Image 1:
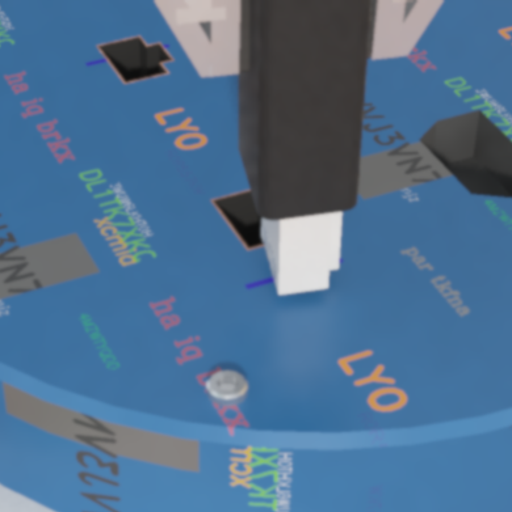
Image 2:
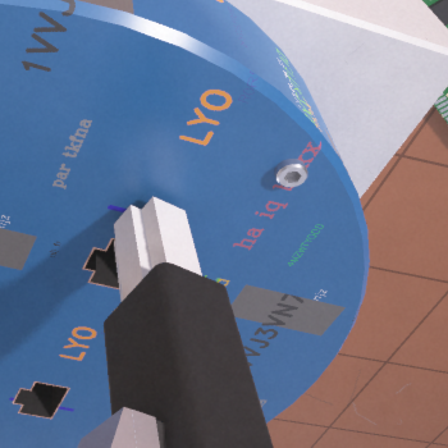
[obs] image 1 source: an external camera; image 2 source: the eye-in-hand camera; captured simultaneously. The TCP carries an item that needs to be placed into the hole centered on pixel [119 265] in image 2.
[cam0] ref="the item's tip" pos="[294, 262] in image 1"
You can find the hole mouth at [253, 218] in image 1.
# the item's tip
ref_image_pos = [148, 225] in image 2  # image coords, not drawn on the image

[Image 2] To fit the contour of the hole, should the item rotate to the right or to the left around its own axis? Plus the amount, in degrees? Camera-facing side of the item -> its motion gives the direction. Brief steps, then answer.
Across its tip, its midline runs from [127, 216] to [169, 234]
Matched to the hole, that would run from [124, 220] to [172, 230]
So it's rolled about 14° to the right
Final answer: left, 14°
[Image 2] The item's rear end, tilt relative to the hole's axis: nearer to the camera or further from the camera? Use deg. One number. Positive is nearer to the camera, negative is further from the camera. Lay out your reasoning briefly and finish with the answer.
If it were straight, the item would be seen about 50° from end-on
It's seen about 47° from end-on
Its rear end leans 50 - 47 = 3° nearer to the camera, so its tip points further from the camera
Final answer: 3
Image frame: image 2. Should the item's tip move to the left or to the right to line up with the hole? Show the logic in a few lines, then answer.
Tip at [148, 225], hole at [119, 265]
Gap along the axis ≈ 1.7 mm
Pushed straight in, it lands at [148, 217]
Its miss has a component of 31.5 px to the right
Scale that way ≈ 5.71 px/mm
Offset = 31.5 / 5.71 = 5.5 mm
Final answer: left
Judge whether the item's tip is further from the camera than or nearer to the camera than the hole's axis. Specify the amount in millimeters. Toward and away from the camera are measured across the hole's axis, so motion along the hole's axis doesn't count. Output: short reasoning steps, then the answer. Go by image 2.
Image 2: tip at [148, 225], hole at [119, 265]
Image 1: tip at [294, 262], hole at [253, 218]
Let g be the gap along the axis, d the offset away from image 2's camera, and s the offset to the right in image 2
s ≈ 5.5 mm
In image 2 it looks -6.0 mm out along the axis: 0.8 g + 0.6 d - 0.02 s = -6.0
In image 1 it looks 5.5 mm across the axis (right is positive): -0.76 d - 0.65 s = 5.5
Solving: g = 1.6 mm, d = -11.9 mm
Final answer: nearer, 11.9 mm
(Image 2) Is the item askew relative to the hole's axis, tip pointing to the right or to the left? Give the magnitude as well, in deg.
left, 4°
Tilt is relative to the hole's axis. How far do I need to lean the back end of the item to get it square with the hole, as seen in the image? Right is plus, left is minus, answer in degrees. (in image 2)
-4°
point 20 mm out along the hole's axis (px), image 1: [255, 96]
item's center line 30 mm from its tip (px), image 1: [299, 81]
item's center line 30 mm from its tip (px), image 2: [184, 410]
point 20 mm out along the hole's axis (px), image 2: [124, 379]
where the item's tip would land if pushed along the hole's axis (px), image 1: [293, 272]
